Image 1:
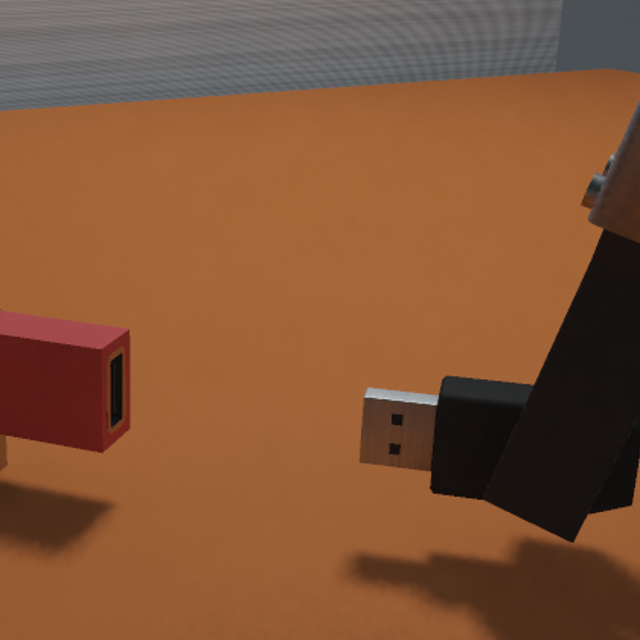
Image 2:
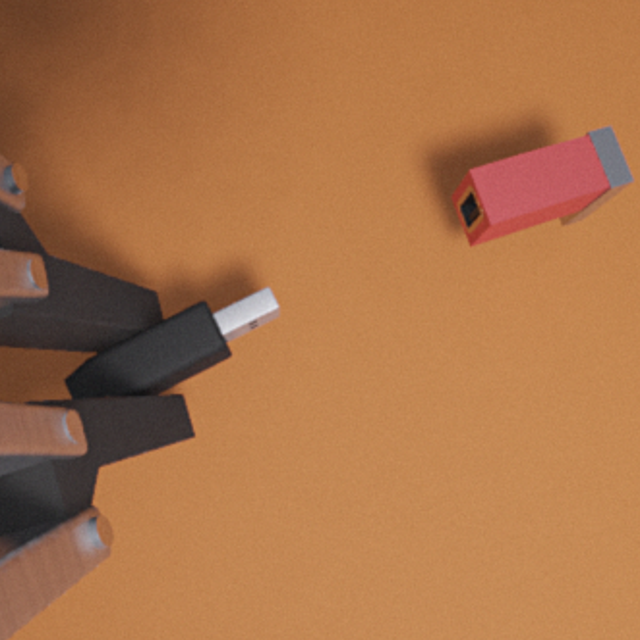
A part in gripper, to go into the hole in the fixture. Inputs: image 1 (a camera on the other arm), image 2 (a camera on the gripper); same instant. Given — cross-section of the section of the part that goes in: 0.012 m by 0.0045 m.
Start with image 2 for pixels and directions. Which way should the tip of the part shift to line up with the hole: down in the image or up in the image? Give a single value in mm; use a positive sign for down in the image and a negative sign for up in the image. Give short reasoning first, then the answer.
Tip at x=274, y=301, hole at x=469, y=210
Gap along the axis ≈ 43.1 mm
Pushed straight in, it lands at x=476, y=232
Its miss has a component of 22.7 px down in the image
Scale that way ≈ 4.87 px/mm
Offset = 22.7 / 4.87 = 4.7 mm
Final answer: -4.7
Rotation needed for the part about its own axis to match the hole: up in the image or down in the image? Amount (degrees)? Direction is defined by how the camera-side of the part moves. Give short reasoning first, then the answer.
Across its tip, its midline runs from x=269, y=291 to x=279, y=311
Matched to the hole, that would run from x=269, y=291 to x=279, y=311
So it's rolled about 0°
Final answer: 0°
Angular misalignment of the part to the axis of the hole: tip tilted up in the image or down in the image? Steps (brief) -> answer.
Tip at x=274, y=301
30 mm back along its center line: x=137, y=370
If it were straight, that would be at x=131, y=354
The difference has a component of 17.2 px down in the image
At about 5.18 px/mm, that's 17.2 / 5.18 = 3.3 mm
Its rear end leans asin(3.3 / 30) = 6° that way, so its tip points up in the image
Final answer: Up
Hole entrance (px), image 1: x=116, y=390
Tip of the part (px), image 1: x=362, y=425
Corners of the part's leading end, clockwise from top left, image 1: x=367, y=386, x=362, y=452, x=358, y=463, x=363, y=396
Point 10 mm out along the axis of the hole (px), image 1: x=168, y=399
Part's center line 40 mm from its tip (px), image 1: x=616, y=455
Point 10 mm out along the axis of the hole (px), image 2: x=424, y=225
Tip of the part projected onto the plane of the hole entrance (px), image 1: x=127, y=387
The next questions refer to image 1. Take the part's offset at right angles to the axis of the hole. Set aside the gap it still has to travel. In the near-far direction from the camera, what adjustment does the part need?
Move it nearer the camera.
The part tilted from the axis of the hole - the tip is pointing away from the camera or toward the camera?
Toward
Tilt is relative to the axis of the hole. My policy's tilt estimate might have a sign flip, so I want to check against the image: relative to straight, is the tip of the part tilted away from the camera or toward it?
The tip is tilted toward the camera.
